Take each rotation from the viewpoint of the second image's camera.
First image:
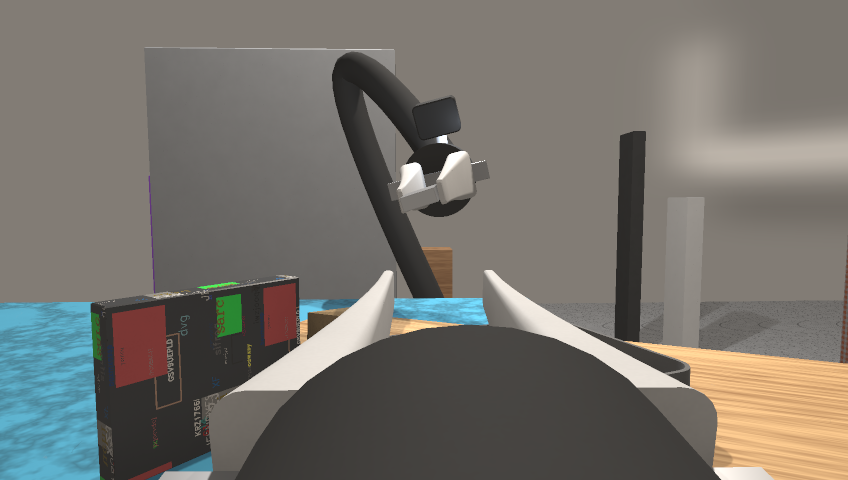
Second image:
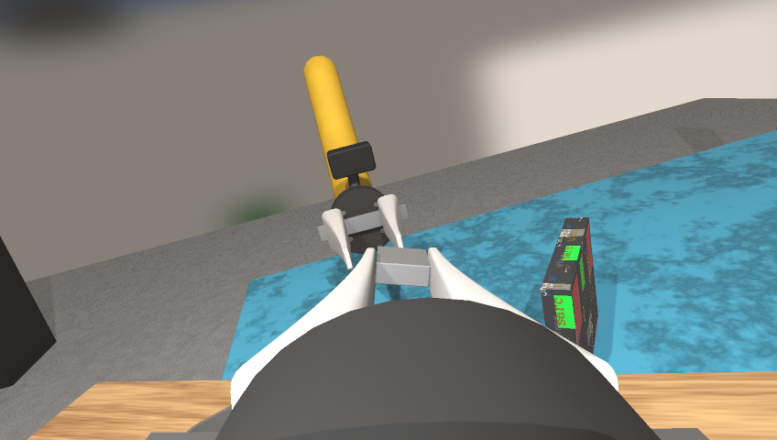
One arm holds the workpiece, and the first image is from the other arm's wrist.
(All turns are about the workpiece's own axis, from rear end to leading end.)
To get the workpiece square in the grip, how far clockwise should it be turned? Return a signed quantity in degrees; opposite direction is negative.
-5

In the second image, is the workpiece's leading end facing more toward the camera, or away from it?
Away
